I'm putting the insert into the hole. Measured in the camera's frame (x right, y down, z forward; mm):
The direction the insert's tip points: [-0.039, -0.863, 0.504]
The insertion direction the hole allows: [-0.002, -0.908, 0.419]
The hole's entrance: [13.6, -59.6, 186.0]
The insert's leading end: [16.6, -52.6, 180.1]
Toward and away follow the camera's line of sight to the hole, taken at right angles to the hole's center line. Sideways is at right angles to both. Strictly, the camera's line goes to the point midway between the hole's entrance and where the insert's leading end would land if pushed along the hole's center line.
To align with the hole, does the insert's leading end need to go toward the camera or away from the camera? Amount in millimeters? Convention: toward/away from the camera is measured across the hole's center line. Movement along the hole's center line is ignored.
Away, 2 mm
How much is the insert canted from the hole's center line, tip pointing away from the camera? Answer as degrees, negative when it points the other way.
5
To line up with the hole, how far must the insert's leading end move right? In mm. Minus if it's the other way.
-3
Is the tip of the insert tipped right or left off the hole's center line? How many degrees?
Left, 3°
